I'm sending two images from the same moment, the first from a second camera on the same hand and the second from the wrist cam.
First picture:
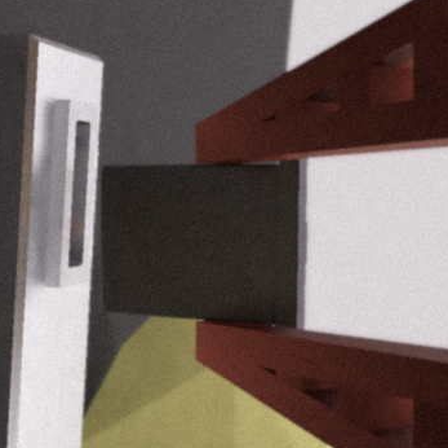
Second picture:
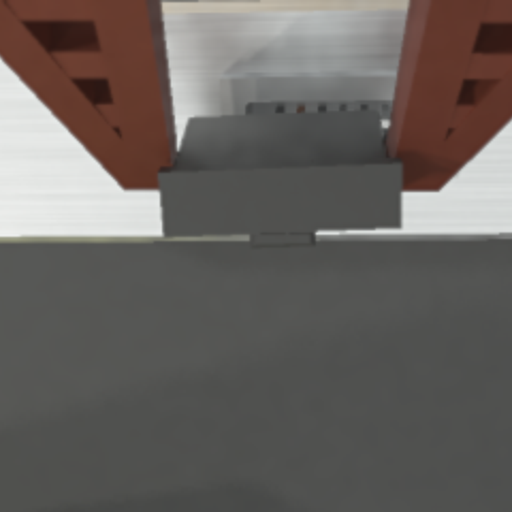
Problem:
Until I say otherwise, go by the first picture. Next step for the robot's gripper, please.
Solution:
Swing the held component's rear end 2.8° down in the image, pivoting on its leading end. Move the held component 4.9 mm up in the image. Then guide it straight in.
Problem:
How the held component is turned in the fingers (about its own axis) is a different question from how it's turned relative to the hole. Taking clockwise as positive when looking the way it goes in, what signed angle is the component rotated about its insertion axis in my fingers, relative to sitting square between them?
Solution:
-2.7°
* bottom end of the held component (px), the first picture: (107, 238)
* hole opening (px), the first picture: (79, 194)
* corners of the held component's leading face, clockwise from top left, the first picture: (100, 165), (114, 165), (113, 308), (100, 312)
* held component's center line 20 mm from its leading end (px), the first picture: (287, 244)
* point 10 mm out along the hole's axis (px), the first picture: (162, 199)
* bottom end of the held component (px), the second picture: (284, 138)
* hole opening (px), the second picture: (340, 128)
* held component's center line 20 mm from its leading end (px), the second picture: (281, 196)
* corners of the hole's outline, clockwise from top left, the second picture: (244, 102), (437, 99), (436, 154), (246, 156)
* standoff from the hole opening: 3.7 mm
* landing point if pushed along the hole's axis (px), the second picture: (286, 129)
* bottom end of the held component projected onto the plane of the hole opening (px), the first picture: (77, 235)
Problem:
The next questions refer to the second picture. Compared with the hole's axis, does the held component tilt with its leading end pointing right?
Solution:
no
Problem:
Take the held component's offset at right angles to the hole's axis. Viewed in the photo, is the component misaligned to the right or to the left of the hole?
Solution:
Left
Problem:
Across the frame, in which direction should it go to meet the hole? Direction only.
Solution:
right
